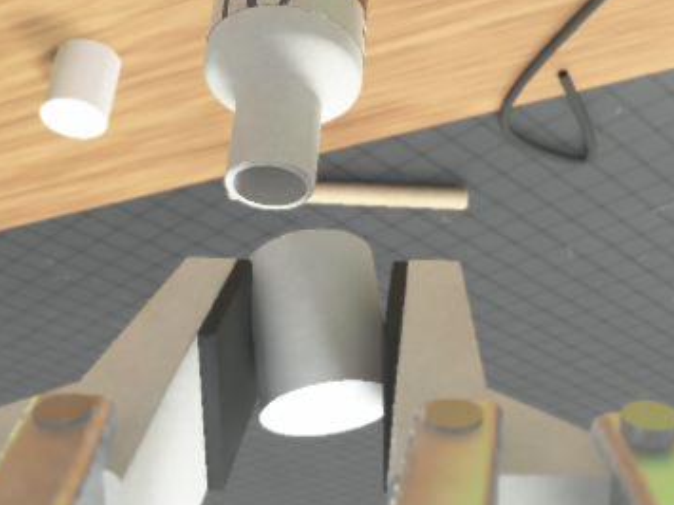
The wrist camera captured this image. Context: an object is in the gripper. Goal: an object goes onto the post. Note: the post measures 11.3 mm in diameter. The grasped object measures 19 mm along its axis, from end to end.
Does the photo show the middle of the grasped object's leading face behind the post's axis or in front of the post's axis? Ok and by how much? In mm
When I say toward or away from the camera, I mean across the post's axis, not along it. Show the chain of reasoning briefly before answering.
Leading end at (309, 260), post at (269, 186)
Gap along the axis ≈ 9.4 mm
Pushed straight on, it lands at (315, 196)
Its miss has a component of 5.0 px away from the viewer
Scale that way ≈ 4.22 px/mm
Offset = 5.0 / 4.22 = 1.2 mm
=> 1.2 mm behind

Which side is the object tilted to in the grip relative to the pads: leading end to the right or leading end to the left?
left
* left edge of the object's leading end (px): (245, 265)
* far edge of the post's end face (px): (267, 209)
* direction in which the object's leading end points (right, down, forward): [-0.19, -0.83, 0.53]
